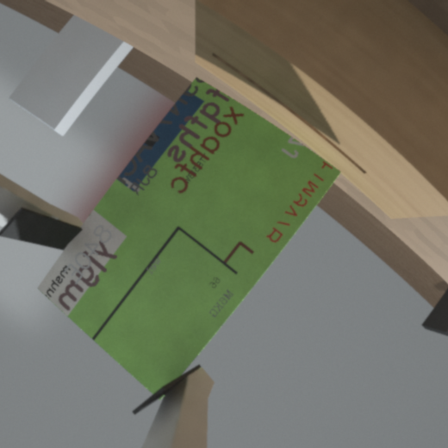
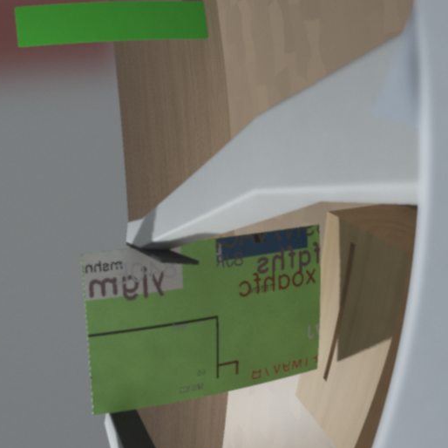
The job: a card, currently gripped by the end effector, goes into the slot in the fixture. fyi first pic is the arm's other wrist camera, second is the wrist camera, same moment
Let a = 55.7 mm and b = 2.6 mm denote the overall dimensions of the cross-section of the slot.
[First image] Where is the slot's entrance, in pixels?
(291, 111)
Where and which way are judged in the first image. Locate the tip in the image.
(266, 120)
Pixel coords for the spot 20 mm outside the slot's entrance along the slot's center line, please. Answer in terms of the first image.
(250, 163)
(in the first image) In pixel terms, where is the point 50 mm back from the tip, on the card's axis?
(166, 249)
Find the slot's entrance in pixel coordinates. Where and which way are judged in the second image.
(339, 317)
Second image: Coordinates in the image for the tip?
(320, 299)
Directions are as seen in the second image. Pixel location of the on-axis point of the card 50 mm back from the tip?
(196, 323)
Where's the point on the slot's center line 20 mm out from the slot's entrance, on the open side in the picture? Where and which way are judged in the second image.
(295, 327)
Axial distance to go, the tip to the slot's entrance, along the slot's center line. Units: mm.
4 mm
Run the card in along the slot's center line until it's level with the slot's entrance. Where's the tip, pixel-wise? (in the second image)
(329, 296)
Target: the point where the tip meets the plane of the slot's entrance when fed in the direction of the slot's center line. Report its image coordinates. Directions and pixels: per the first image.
(275, 109)
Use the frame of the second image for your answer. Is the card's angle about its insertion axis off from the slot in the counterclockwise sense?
Yes.
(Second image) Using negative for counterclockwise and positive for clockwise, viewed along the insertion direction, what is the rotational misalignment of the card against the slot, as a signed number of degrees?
-15°
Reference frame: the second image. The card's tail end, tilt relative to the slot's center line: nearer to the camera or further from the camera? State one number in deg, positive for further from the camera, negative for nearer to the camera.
0
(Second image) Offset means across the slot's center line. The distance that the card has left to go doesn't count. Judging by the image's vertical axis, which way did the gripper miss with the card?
Up
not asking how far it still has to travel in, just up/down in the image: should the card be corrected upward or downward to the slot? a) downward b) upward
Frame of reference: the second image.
a
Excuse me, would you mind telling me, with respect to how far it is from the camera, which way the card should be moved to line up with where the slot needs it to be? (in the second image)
Nearer the camera
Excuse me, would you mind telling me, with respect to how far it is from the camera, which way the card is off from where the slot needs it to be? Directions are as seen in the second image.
Too far from the camera
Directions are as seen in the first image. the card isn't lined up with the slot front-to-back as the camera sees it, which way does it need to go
forward, toward the camera
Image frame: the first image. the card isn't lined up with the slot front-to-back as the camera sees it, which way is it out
back, away from the camera
